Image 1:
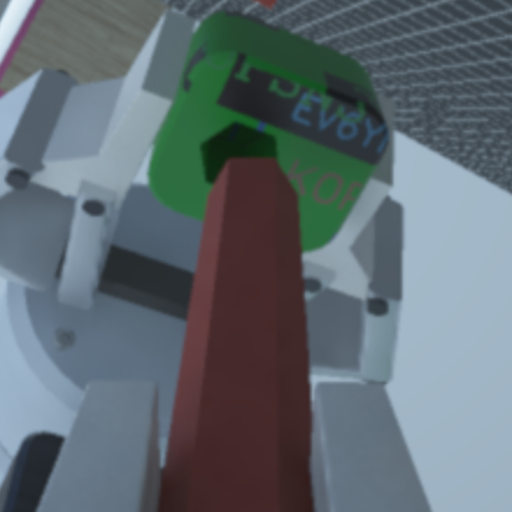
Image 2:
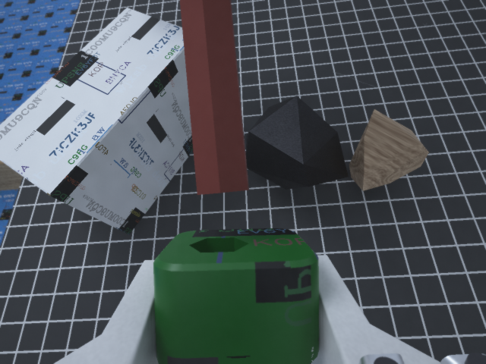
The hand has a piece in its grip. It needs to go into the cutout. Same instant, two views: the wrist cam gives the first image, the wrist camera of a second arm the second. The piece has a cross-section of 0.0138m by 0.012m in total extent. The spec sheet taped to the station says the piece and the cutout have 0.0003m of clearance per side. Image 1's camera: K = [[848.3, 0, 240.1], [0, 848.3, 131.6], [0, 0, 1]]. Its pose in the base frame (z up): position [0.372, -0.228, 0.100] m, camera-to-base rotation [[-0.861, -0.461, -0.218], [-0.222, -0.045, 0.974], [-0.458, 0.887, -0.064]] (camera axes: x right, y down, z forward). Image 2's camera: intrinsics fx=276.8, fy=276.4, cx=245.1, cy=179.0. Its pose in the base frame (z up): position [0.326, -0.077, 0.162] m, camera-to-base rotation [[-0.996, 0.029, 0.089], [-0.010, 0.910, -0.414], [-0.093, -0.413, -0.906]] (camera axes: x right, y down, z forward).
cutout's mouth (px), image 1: (240, 159)
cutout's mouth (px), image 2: (219, 244)
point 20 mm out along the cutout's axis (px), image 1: (240, 225)
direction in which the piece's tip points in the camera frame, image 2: [0.09, 1.00, -0.03]
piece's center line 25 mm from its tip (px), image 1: (248, 279)
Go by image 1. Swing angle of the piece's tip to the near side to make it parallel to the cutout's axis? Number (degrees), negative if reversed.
6
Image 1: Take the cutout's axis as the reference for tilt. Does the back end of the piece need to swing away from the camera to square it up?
Yes
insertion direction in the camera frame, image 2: [0.02, 1.00, 0.04]
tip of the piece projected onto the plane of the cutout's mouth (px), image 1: (251, 155)
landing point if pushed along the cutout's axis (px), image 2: (225, 242)
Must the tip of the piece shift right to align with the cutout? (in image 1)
no
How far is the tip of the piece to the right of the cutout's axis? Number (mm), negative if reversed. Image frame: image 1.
1.9
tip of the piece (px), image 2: (224, 192)
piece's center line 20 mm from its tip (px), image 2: (216, 112)
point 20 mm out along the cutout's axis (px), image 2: (217, 162)
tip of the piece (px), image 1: (253, 194)
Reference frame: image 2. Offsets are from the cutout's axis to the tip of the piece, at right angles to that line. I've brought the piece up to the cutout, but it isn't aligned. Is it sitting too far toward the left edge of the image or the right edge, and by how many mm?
The right edge, 1.6 mm
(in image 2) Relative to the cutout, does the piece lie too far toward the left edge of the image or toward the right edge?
It lies too far toward the right edge.
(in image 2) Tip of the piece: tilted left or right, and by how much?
Right by 4°
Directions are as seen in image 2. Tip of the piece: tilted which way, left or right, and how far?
4° to the right
